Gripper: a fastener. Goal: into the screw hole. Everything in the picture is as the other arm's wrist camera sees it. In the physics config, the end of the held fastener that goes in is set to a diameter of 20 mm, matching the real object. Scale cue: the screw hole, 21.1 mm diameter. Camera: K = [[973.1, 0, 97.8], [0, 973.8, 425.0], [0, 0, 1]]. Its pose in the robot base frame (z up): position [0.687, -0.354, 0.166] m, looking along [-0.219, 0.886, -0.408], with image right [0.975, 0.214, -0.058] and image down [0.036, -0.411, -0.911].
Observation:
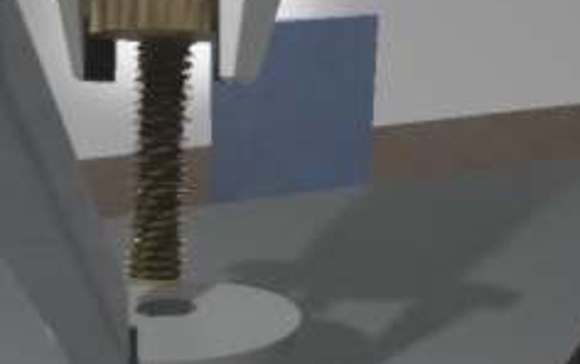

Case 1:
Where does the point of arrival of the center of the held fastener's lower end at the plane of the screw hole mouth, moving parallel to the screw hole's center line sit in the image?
[155, 305]
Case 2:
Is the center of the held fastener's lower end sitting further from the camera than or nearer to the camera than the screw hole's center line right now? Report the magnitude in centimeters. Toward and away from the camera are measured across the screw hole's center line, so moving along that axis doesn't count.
Can't tell exactly from this view: probably between 0.10 cm nearer and 1.10 cm further. I'd look again from closer, or from another side.
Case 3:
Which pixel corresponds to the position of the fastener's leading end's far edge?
[154, 277]
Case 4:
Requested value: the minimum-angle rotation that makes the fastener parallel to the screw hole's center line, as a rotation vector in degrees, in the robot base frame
[8, -3, 0]
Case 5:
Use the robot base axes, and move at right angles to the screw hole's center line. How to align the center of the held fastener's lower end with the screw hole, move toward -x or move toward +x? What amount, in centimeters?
+x, 0.42 cm
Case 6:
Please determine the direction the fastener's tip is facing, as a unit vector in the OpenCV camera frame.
[-0.03, 0.96, 0.29]
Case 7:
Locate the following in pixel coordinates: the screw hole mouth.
[166, 307]
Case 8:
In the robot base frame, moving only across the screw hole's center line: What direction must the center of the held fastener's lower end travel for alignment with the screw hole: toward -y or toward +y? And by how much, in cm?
Hard to tell from this view: probably between 0.70 cm -y and 0.40 cm +y. A closer look or another angle would help.
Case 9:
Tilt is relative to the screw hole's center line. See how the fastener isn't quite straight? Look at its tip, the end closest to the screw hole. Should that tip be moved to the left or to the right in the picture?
Right
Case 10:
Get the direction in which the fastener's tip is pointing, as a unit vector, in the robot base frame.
[-0.06, -0.14, -0.99]
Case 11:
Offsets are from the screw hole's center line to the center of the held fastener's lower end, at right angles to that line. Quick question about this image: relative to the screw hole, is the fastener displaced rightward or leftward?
It's displaced leftward.
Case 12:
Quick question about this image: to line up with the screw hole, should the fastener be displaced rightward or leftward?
It should be displaced rightward.
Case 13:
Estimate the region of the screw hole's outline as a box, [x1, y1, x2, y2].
[135, 298, 198, 317]
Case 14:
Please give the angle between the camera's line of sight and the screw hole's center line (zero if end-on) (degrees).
73 degrees
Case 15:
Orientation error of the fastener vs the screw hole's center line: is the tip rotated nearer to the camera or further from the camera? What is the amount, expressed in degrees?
nearer, 8 degrees
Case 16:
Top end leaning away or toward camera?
away
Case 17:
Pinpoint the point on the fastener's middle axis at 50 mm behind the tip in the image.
[161, 125]
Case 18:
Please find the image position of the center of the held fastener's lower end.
[154, 281]
